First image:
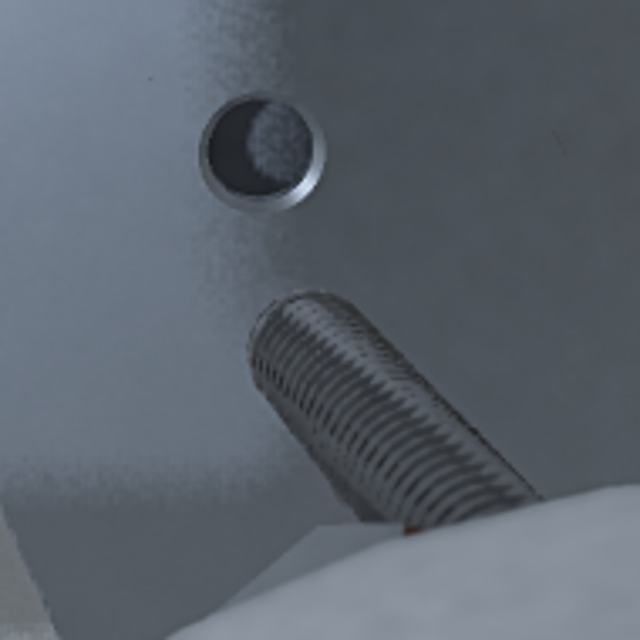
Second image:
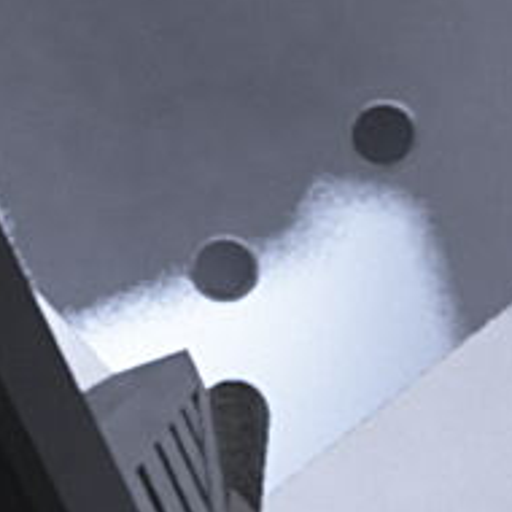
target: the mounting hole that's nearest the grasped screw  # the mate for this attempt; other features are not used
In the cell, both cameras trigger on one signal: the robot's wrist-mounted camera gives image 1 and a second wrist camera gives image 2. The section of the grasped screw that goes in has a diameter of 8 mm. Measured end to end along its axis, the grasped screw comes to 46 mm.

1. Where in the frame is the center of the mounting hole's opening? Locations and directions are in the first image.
(261, 153)

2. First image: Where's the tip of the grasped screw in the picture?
(304, 346)

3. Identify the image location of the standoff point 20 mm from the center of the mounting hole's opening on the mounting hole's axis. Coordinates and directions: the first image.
(291, 230)

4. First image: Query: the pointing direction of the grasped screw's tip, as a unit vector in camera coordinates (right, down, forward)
[-0.31, -0.18, 0.93]

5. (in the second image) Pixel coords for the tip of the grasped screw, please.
(234, 413)

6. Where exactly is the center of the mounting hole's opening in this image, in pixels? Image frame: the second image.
(224, 269)

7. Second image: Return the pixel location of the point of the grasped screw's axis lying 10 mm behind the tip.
(227, 443)

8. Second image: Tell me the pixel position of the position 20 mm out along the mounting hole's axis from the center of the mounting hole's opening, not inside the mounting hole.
(224, 322)

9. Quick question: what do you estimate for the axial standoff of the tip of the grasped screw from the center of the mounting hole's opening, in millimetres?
41.6

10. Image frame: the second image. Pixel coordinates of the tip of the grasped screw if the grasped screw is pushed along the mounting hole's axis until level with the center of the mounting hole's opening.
(231, 279)

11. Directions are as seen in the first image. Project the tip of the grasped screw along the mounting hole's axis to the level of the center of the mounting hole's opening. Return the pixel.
(241, 158)

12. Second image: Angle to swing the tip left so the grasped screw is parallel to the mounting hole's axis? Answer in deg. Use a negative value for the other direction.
4

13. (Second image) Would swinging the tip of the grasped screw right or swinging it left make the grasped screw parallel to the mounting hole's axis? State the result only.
left

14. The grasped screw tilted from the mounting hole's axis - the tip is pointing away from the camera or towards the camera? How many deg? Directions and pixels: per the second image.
10° away

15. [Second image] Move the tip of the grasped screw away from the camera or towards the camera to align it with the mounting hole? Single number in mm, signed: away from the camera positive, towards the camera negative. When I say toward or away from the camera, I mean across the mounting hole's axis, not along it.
-1.5

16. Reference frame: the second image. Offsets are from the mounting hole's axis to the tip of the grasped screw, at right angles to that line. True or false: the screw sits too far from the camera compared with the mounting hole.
True

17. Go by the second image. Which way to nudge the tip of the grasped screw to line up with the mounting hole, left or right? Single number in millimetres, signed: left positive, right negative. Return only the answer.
1.0

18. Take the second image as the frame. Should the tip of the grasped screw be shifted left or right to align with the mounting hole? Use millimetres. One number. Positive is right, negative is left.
-1.0

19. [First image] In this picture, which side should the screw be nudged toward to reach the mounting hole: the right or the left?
It should be nudged toward the right.
